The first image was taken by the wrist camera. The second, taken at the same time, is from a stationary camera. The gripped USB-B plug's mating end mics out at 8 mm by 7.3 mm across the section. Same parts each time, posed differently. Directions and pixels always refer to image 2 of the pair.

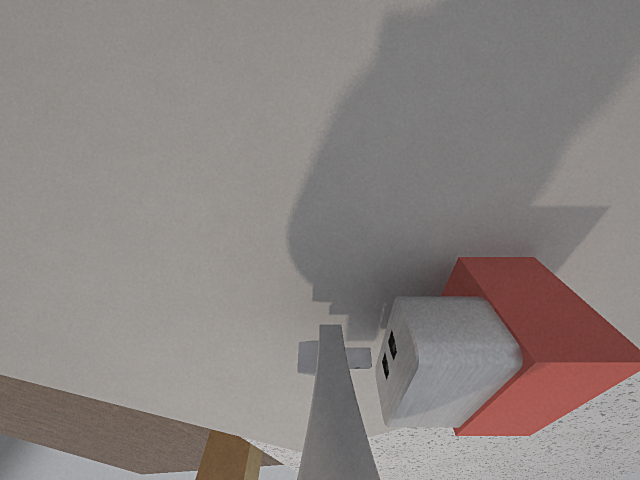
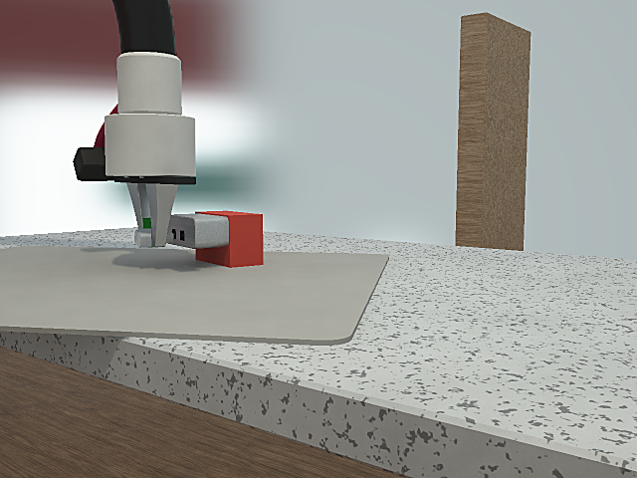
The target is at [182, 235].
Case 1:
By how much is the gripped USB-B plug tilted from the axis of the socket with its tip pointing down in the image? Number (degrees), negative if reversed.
0
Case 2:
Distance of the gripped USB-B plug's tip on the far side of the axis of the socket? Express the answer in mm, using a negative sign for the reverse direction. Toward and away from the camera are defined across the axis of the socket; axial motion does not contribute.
5
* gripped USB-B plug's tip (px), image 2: [171, 236]
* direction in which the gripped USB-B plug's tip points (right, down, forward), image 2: [0.81, -0.05, 0.59]

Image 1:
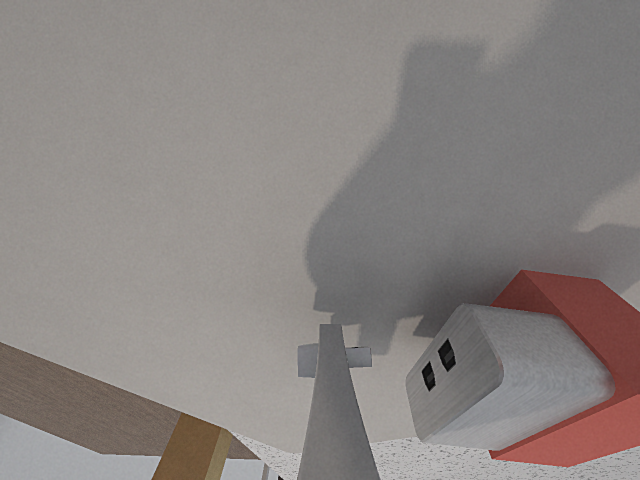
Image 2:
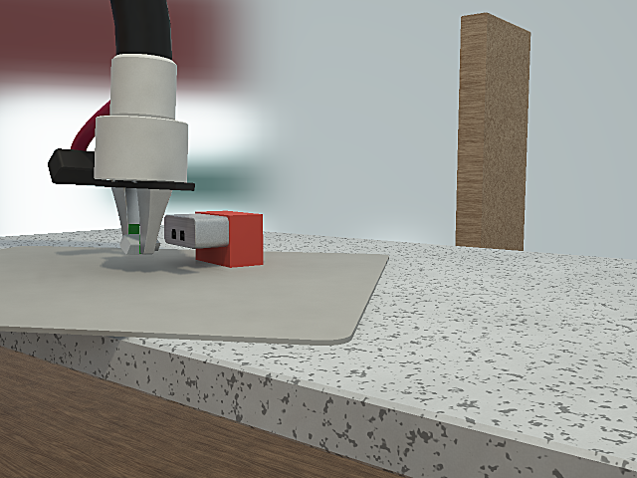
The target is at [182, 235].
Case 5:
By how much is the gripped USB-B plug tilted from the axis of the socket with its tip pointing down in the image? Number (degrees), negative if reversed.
3
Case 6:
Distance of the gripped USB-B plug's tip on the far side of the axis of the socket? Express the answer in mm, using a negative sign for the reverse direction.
-1
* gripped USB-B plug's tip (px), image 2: [157, 244]
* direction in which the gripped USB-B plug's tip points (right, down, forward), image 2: [0.68, 0.01, 0.73]

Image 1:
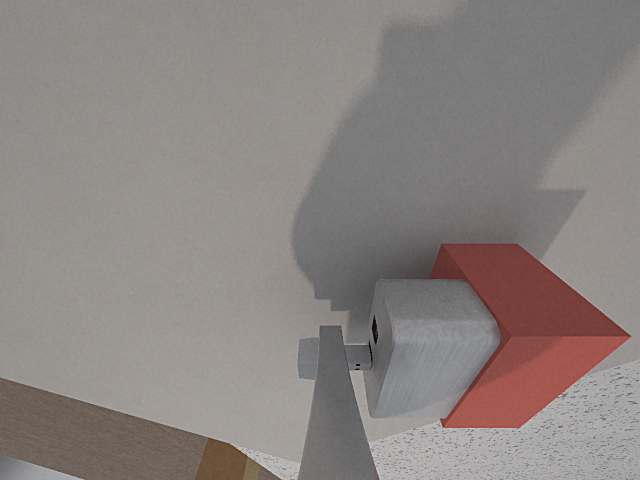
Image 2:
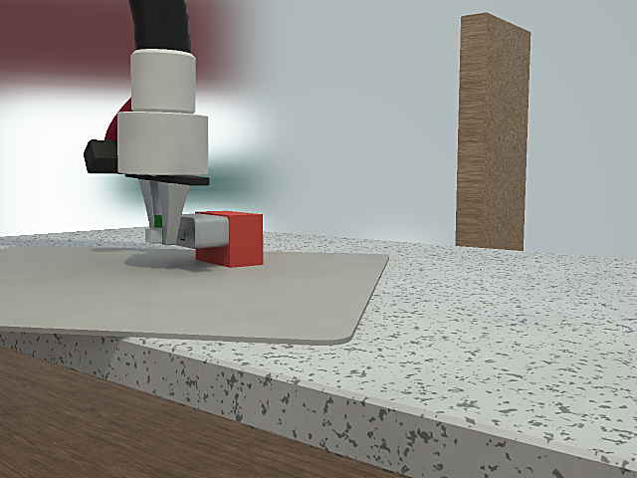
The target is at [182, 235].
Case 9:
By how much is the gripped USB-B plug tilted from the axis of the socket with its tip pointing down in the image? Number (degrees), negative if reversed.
0
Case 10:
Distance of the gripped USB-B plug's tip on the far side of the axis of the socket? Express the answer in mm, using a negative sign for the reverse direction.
-1
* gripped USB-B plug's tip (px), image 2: [182, 234]
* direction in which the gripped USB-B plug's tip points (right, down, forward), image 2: [0.81, -0.05, 0.59]
